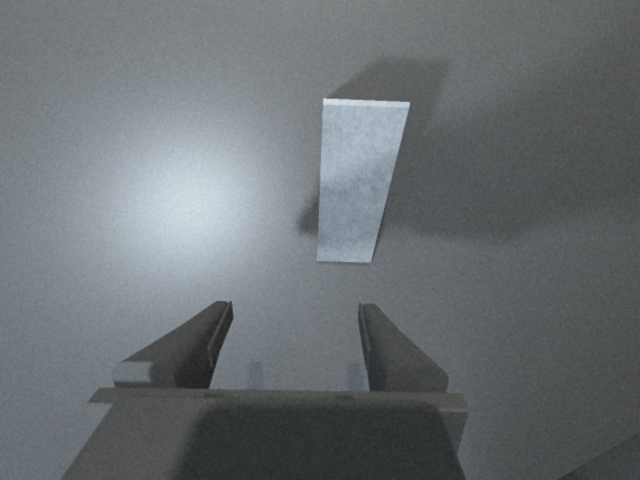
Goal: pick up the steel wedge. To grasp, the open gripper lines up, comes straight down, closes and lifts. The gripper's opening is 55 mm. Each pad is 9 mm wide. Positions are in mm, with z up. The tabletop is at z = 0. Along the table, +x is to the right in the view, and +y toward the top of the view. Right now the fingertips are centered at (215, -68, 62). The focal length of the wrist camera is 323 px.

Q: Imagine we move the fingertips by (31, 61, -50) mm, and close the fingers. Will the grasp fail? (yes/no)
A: no
